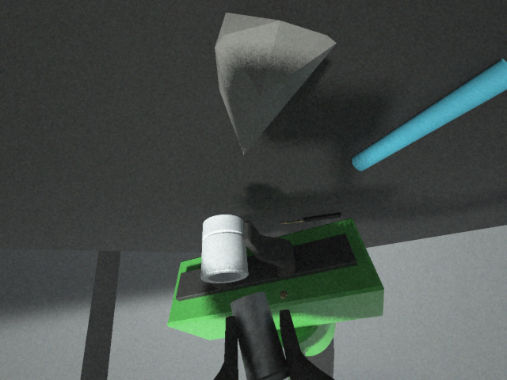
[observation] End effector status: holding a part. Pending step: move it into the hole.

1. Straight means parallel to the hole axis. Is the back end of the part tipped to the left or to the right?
right
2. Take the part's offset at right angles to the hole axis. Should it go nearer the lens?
No
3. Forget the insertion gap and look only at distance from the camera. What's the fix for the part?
Move it away from the camera.
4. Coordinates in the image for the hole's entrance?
[224, 277]
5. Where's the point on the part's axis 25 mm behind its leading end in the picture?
[265, 365]
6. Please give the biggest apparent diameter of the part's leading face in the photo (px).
37 px
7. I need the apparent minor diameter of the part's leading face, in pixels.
6 px
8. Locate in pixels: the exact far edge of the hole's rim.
[225, 281]
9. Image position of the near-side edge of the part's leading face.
[248, 294]
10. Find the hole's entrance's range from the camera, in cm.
11.9 cm
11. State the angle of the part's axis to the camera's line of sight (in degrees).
81 degrees
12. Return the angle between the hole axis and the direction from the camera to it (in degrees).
76 degrees
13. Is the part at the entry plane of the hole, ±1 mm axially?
no
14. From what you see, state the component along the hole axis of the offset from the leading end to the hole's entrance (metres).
0.0118 m
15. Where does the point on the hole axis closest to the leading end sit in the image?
[225, 303]
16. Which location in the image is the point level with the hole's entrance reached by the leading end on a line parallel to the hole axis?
[245, 272]
